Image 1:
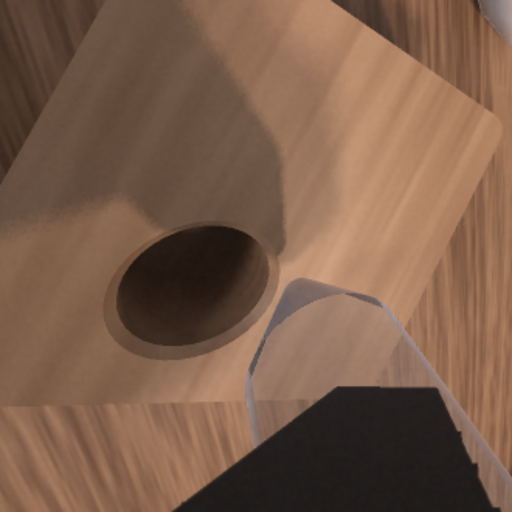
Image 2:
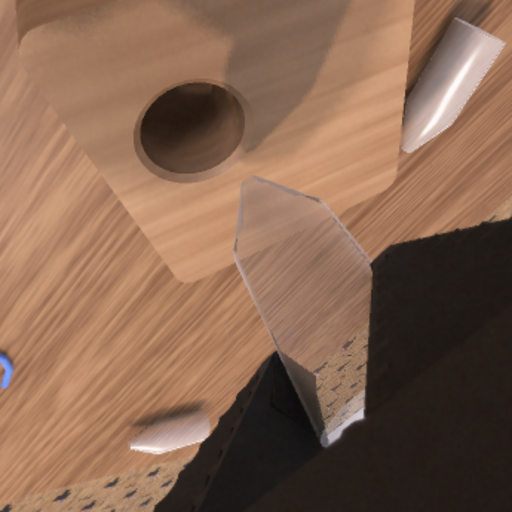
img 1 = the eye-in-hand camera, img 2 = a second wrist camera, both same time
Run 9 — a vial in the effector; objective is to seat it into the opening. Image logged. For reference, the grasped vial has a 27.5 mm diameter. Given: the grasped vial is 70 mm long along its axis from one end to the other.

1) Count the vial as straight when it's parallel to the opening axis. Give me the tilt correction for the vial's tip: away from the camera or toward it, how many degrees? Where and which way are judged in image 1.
Toward the camera, 4°
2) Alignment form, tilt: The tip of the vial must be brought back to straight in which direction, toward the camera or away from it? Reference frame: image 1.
The tip must be brought back 4° toward the camera.
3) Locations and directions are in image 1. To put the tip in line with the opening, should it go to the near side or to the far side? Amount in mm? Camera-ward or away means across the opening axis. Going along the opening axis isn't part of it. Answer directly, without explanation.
4.9 mm to the near side
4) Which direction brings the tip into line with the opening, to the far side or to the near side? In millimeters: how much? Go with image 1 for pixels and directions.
4.9 mm to the near side
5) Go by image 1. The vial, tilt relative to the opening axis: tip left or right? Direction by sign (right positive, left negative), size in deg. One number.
4
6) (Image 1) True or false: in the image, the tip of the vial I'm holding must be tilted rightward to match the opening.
False
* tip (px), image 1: [298, 291]
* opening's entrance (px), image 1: [201, 291]
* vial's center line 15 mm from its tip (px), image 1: [315, 331]
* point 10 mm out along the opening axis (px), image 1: [207, 317]
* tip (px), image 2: [251, 185]
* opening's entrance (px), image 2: [197, 135]
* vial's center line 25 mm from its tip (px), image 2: [285, 240]
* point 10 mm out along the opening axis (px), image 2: [209, 157]
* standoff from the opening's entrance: 10.0 mm
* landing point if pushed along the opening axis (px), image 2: [239, 165]
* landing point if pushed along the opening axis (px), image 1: [286, 269]
